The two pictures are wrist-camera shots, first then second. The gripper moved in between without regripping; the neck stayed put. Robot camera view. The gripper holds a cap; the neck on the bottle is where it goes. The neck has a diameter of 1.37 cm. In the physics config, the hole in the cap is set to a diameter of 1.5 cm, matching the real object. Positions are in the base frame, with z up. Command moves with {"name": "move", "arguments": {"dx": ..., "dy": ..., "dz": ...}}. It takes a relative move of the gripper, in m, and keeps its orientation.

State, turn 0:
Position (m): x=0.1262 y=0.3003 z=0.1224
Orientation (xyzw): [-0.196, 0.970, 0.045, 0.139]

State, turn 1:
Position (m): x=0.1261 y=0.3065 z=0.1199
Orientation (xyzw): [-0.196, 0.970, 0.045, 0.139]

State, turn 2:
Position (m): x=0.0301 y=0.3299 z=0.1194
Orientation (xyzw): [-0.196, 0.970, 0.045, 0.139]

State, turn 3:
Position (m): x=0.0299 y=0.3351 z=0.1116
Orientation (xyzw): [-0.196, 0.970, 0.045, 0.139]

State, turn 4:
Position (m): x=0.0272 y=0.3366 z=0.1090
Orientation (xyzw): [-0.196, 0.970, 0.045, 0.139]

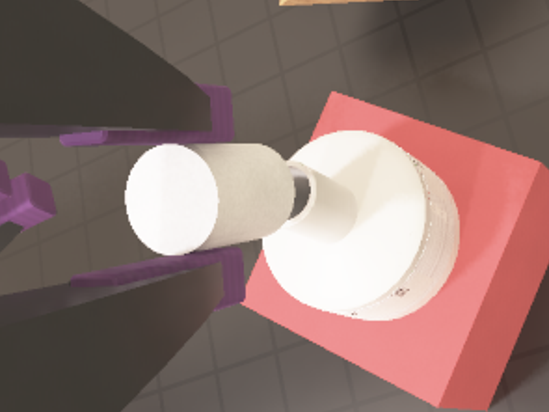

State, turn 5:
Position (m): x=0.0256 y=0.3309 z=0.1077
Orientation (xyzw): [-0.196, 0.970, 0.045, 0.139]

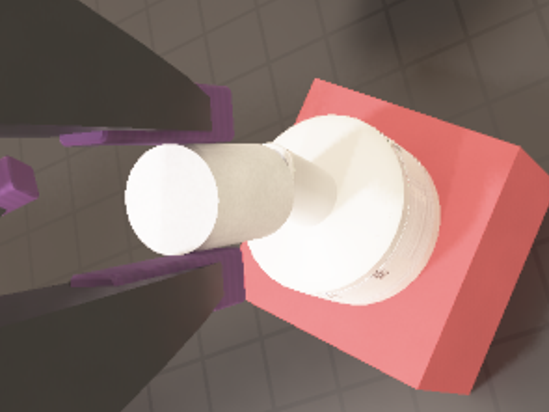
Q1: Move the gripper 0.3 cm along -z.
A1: {"name": "move", "arguments": {"dx": 0.0000, "dy": 0.0000, "dz": -0.0030}}
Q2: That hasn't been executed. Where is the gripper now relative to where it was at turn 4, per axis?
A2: x=-0.0016 y=-0.0057 z=-0.0013
